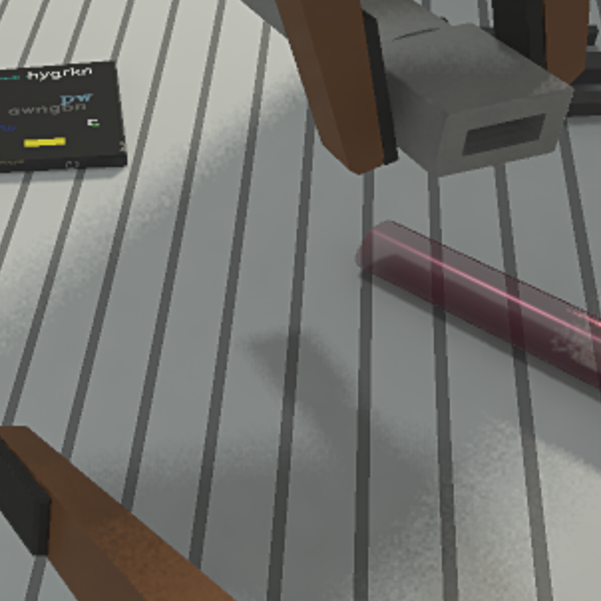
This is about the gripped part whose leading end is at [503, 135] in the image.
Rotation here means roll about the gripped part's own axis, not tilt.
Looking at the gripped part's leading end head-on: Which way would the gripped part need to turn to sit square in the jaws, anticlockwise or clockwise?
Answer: anticlockwise
